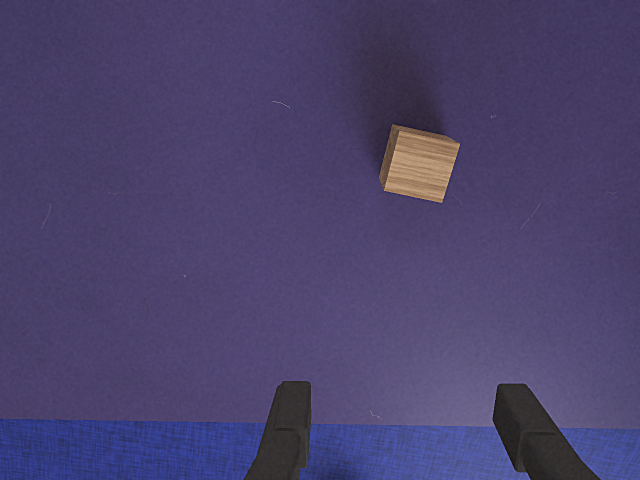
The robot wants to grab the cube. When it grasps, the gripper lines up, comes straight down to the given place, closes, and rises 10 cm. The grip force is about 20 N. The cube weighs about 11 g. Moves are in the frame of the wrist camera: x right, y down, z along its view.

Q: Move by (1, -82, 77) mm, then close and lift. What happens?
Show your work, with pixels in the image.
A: Open fingertips: (316, 170) and (434, 169)
Their height above the table: 7 mm
Way in: a finger hits the cube at (446, 162).
Answer: A finger hits the cube on the way in.
